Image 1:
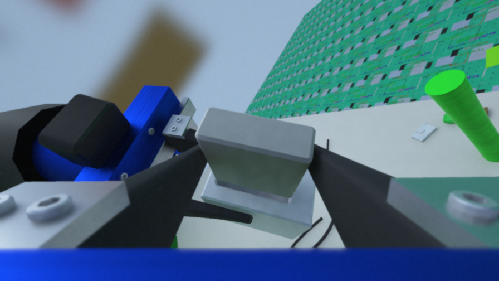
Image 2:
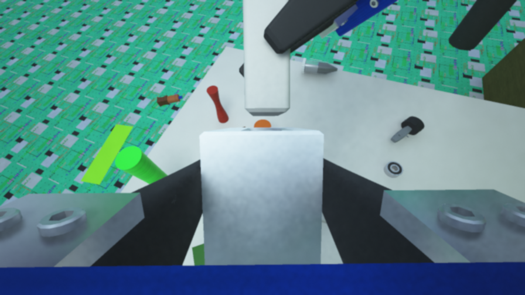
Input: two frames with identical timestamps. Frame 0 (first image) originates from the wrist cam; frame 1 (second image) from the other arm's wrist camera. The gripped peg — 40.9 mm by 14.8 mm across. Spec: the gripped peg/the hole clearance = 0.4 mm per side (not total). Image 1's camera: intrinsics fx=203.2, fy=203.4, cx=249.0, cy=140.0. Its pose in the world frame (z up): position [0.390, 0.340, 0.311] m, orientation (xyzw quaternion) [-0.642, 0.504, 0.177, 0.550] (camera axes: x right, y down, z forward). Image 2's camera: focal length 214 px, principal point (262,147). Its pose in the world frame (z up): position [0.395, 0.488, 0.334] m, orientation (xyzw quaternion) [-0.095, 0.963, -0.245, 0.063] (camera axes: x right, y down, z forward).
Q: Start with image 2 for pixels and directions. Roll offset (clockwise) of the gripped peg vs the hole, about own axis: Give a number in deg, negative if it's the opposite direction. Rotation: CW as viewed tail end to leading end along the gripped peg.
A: 0.0
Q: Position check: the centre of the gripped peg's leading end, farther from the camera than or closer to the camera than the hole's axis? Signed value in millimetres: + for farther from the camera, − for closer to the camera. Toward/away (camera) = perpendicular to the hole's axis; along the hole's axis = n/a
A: 0.0
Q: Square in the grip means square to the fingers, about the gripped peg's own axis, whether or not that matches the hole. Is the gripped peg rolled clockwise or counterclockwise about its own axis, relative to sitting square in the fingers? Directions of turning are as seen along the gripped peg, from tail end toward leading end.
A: Clockwise
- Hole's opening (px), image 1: (255,180)
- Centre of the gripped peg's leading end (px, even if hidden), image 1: (255,176)
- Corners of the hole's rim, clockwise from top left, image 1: (224,159), (295,175), (290,203), (215,184)
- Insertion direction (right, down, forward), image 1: [0.03, 0.52, 0.86]
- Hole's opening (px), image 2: (266,128)
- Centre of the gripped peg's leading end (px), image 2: (266,114)
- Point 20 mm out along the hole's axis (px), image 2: (265,79)
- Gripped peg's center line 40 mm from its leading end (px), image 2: (265,11)
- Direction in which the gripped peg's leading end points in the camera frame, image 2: [0.01, 0.99, 0.11]
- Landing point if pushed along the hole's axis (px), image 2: (266,128)
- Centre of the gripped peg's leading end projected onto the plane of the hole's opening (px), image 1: (255,180)
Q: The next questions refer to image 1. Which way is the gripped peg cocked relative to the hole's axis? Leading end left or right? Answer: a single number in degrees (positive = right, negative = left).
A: 0.0
